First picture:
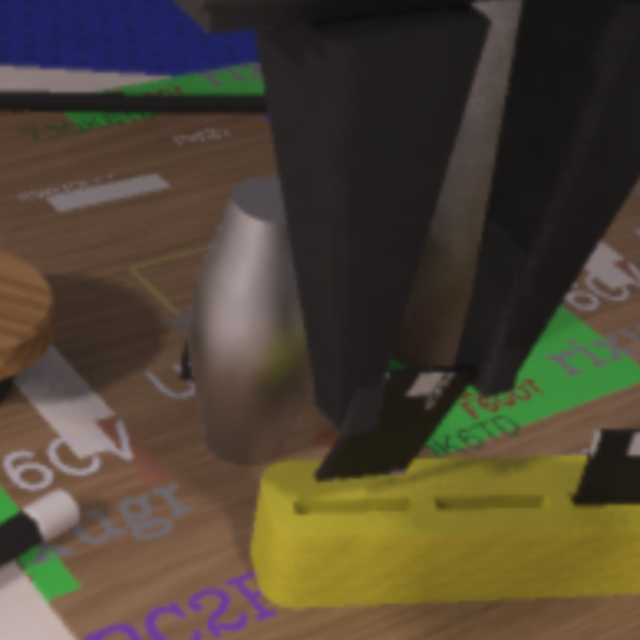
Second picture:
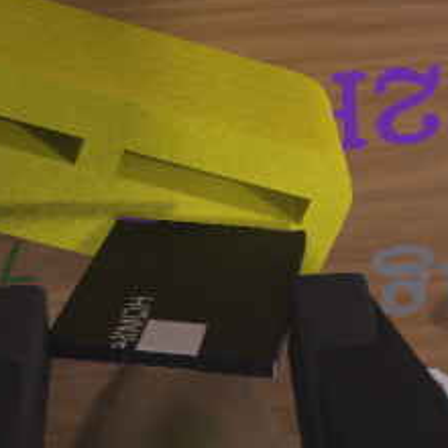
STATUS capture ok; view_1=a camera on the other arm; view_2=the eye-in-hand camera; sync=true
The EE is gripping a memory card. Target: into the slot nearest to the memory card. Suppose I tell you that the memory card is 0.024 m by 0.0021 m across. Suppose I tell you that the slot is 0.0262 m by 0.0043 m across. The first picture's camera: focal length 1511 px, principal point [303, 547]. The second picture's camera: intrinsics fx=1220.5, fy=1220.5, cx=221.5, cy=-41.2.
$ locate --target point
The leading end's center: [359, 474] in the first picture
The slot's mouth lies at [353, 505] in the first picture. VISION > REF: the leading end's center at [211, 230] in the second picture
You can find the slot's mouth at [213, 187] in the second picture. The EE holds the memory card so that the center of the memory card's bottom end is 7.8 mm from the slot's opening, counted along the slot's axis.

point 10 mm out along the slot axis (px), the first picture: [361, 469]
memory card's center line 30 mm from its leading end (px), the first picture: [428, 377]
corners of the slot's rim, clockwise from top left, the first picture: [291, 500], [409, 497], [414, 510], [295, 514]
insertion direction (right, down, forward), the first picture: [-0.14, 0.73, 0.67]
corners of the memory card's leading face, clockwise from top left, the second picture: [119, 215], [306, 230], [306, 245], [119, 231]
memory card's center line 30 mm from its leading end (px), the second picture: [162, 349]
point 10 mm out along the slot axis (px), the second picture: [217, 234]
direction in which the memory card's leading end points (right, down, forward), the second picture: [0.16, -0.19, 0.97]
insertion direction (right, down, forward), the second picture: [-0.06, -0.42, 0.91]
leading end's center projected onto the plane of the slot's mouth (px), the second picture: [208, 194]
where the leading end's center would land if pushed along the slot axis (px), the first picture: [353, 502]

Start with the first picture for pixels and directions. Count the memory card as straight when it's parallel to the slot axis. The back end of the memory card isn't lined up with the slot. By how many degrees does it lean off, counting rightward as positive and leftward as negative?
+18°

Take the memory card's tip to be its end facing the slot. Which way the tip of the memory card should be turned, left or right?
It should be turned to the right.

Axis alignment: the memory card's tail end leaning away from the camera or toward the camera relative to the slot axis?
toward

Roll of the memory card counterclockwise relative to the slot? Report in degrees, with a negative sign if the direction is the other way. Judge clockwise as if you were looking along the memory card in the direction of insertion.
+20

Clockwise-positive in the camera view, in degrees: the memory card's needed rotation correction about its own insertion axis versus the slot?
20°

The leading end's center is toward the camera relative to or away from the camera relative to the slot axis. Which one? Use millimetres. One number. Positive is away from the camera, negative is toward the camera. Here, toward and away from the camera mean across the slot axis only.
+1.2

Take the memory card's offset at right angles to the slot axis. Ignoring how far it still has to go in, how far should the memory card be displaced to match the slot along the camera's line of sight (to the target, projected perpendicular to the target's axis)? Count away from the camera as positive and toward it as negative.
-1.2 mm
